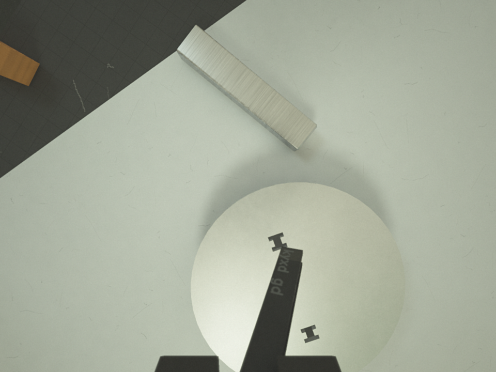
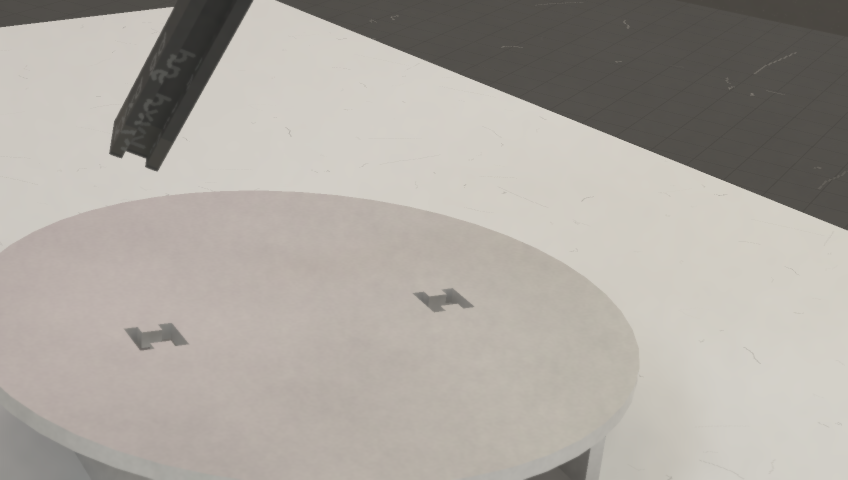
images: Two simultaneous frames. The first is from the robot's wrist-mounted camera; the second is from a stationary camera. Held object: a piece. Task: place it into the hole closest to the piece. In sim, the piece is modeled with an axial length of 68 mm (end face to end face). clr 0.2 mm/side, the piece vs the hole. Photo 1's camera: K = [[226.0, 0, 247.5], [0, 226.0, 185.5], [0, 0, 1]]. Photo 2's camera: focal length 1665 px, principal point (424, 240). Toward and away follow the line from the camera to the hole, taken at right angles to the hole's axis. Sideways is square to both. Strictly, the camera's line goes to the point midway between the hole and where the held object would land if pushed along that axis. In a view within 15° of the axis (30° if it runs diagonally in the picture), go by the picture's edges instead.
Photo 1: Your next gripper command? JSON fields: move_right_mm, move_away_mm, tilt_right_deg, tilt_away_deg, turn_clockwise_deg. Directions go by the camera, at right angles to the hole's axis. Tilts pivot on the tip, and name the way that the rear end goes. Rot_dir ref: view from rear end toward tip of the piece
{"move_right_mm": -3.5, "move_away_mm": 3.9, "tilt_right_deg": 27, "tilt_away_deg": -11, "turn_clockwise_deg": -19}
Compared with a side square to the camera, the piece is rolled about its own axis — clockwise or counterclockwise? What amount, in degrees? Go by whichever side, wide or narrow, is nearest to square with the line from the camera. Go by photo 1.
10° counterclockwise
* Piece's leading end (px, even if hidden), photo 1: (292, 255)
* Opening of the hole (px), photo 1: (277, 242)
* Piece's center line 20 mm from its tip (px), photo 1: (282, 294)
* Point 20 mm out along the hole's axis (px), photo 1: (283, 254)
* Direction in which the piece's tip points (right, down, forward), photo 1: [0.34, -0.40, 0.85]
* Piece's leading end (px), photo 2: (134, 148)
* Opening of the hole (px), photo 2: (156, 336)
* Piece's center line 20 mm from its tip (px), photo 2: (181, 62)
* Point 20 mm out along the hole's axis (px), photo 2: (161, 231)
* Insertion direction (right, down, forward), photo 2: [-0.10, 0.92, 0.38]
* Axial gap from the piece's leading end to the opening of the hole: 3.4 cm
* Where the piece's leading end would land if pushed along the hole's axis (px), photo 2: (127, 332)
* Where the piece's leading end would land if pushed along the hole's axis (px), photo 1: (280, 233)
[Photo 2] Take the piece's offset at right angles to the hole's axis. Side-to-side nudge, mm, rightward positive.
5 mm
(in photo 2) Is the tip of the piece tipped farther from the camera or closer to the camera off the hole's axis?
Farther
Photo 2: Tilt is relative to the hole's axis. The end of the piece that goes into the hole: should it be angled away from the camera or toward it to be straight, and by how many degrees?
Toward the camera, 21°
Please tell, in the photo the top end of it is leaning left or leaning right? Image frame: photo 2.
right
